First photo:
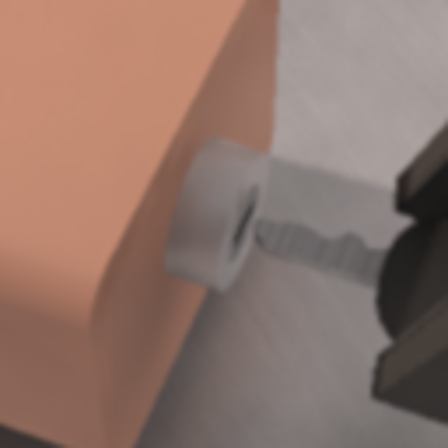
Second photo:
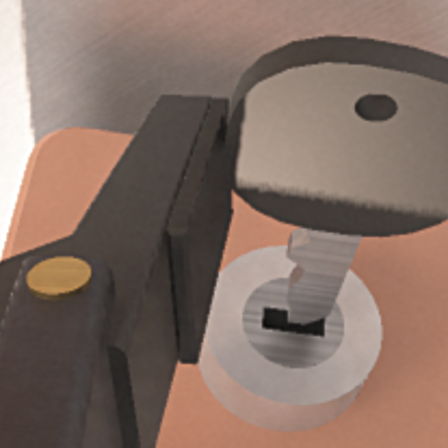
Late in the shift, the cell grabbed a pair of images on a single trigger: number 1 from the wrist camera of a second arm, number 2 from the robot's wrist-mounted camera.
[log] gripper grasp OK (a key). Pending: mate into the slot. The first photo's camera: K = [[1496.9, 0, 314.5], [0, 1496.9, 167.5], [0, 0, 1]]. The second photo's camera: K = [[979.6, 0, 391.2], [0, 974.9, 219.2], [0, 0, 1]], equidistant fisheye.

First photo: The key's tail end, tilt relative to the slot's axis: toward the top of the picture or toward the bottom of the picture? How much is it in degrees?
up, 0.4°

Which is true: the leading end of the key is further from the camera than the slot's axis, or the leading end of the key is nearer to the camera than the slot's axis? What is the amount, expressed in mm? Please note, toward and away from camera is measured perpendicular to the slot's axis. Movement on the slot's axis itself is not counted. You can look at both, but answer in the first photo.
0.0 mm

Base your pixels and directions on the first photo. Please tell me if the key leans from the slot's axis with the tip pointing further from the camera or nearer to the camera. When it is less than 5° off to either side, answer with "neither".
neither
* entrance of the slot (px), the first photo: (243, 222)
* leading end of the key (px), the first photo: (255, 226)
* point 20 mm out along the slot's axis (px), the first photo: (361, 260)
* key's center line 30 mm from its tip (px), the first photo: (433, 282)
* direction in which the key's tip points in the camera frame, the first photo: [-0.94, -0.29, 0.16]
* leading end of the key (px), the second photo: (296, 314)
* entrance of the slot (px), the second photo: (293, 321)
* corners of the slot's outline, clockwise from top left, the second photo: (263, 306), (325, 315), (324, 337), (261, 328)
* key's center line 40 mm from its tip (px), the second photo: (370, 110)
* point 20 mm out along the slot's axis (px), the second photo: (325, 237)
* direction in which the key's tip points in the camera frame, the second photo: [-0.25, 0.56, 0.79]
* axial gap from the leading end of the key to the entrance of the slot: 2.0 mm
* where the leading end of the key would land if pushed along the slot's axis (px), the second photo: (293, 322)
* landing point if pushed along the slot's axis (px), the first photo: (243, 222)
